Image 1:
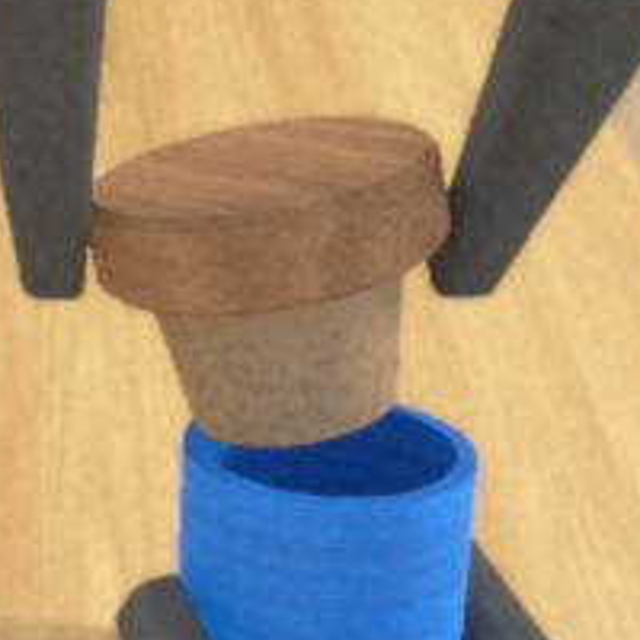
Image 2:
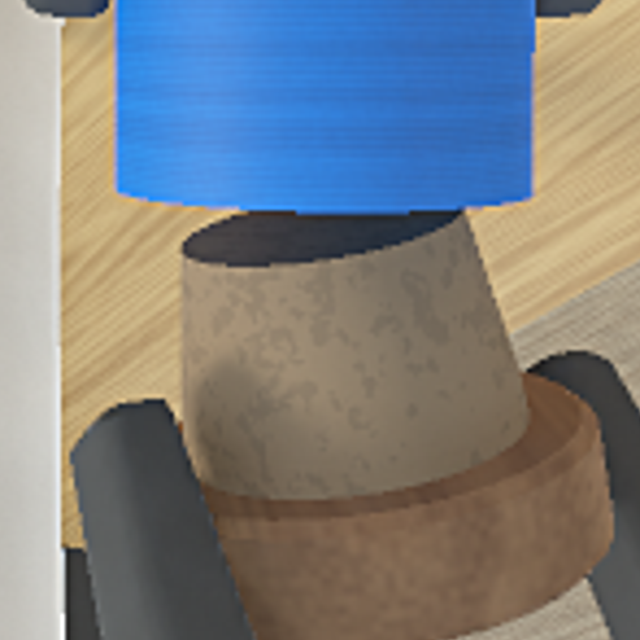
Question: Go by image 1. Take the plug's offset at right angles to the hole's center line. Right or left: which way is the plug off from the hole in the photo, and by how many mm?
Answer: Left, 3.6 mm

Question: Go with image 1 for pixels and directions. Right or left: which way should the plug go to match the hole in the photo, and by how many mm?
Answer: Right, 3.6 mm

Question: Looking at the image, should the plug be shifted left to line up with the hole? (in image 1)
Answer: No

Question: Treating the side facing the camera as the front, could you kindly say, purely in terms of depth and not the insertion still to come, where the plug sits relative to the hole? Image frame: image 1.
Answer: Behind it

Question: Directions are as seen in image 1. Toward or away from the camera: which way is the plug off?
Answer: Away from the camera

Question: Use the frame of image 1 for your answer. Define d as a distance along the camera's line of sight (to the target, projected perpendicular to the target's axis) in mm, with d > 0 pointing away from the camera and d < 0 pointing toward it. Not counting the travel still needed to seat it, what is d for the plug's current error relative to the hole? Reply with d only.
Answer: 3.2

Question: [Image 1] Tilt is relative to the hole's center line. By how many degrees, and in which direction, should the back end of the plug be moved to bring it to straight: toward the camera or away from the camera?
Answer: 3°, away from the camera

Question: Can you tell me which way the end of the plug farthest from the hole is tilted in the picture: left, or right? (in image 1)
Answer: Left

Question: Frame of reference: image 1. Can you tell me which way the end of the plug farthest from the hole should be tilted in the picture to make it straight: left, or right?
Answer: Right
